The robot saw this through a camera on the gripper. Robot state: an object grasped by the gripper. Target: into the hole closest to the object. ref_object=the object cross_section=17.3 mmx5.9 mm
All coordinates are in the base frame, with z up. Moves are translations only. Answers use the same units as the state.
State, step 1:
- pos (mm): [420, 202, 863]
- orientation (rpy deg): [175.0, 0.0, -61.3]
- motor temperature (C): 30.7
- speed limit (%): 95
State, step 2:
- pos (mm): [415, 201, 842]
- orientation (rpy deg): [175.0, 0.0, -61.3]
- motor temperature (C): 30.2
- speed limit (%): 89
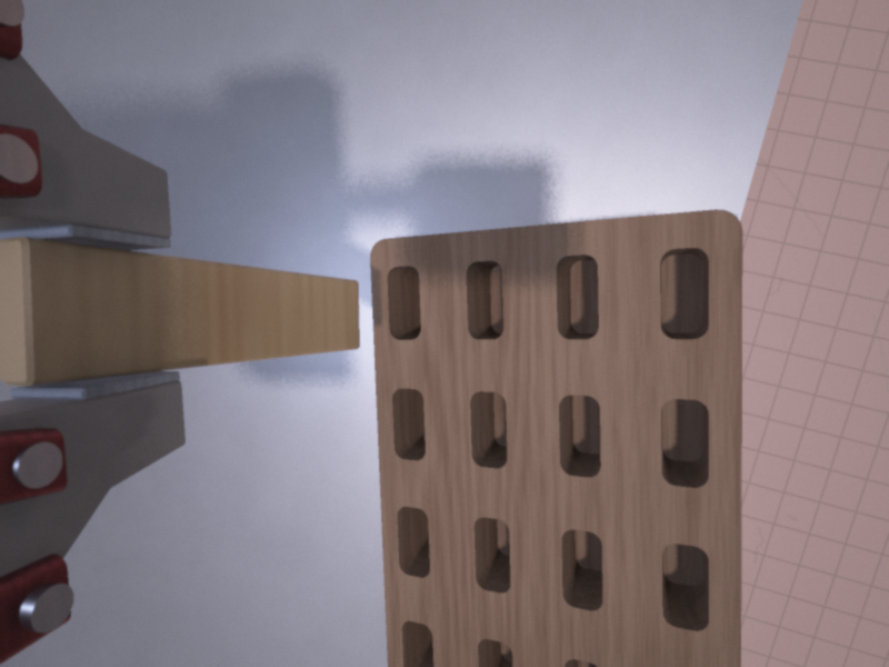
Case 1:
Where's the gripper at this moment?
[415, 201, 842]
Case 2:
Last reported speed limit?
89%
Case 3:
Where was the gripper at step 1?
[420, 202, 863]
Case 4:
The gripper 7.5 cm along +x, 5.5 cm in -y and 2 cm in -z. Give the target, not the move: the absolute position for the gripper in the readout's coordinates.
[490, 146, 822]
